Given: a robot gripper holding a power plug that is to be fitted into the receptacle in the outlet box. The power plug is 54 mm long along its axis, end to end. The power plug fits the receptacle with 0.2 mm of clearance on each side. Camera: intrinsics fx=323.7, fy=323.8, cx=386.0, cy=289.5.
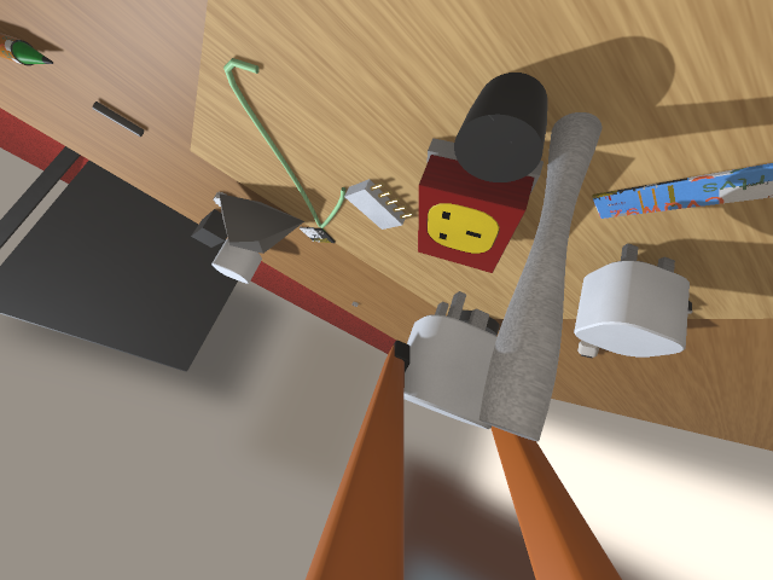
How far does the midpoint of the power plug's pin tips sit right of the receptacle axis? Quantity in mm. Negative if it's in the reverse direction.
+15.9

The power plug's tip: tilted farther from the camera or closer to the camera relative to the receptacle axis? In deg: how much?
0 deg

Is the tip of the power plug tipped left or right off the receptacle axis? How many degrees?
0 deg

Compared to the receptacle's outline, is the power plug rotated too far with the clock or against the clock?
with

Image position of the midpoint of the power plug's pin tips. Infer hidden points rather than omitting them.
(468, 306)

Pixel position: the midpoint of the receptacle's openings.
(460, 230)

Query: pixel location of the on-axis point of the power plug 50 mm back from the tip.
(439, 401)

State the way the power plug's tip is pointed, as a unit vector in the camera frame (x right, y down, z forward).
[0.35, -0.88, 0.31]

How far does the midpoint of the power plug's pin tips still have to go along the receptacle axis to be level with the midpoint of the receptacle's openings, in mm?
42.4 mm

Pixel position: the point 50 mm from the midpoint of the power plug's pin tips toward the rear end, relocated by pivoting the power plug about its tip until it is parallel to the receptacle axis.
(439, 401)
